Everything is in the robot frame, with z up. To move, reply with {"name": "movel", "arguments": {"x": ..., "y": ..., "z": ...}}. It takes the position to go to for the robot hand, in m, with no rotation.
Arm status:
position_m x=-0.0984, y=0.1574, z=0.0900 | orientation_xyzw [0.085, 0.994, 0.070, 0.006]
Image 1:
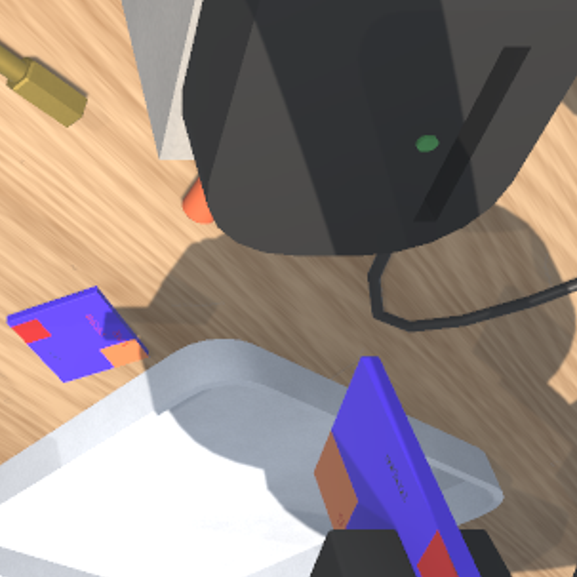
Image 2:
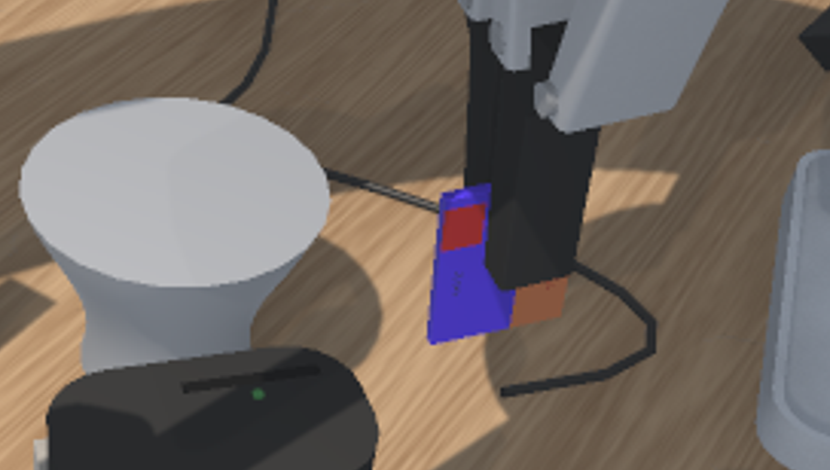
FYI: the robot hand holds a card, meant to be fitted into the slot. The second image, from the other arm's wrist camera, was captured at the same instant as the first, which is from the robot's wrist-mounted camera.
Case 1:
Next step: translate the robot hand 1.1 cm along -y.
{"name": "movel", "arguments": {"x": -0.0984, "y": 0.1464, "z": 0.0900}}

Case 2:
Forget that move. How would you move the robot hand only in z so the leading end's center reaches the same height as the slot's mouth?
{"name": "movel", "arguments": {"x": -0.0984, "y": 0.1574, "z": 0.0840}}
